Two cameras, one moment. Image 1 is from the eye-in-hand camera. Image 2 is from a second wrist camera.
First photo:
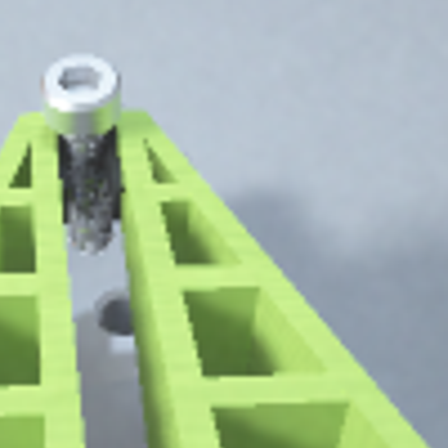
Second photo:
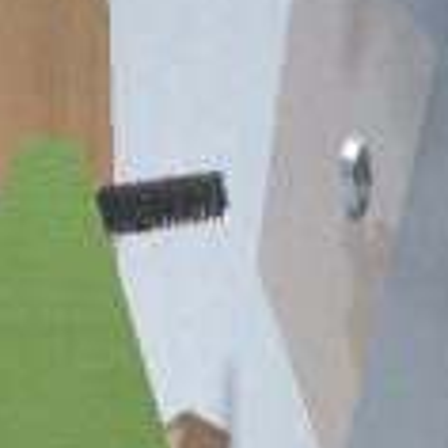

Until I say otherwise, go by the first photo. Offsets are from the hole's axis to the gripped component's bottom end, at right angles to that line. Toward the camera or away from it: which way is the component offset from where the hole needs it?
Away

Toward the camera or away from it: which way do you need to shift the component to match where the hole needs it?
Toward

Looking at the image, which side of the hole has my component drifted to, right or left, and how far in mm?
Left, 4.5 mm

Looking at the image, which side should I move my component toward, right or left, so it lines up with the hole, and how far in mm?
Right, 4.5 mm

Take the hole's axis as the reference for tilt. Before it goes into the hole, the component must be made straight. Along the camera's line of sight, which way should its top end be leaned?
Away from the camera

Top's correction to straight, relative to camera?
5° away from the camera.

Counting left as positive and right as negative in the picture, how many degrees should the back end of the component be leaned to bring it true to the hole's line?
-2°
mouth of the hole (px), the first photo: (124, 311)
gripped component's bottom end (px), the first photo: (91, 237)
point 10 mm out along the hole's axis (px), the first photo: (125, 262)
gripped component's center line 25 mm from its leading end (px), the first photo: (81, 102)
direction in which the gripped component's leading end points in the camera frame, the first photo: [0.05, 0.70, 0.71]
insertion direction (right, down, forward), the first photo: [0.01, 0.76, 0.64]
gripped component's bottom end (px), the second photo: (222, 196)
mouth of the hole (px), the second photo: (355, 177)
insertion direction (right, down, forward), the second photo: [1.00, -0.03, 0.07]
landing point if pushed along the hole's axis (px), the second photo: (340, 193)
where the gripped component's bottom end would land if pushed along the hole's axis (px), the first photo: (92, 299)
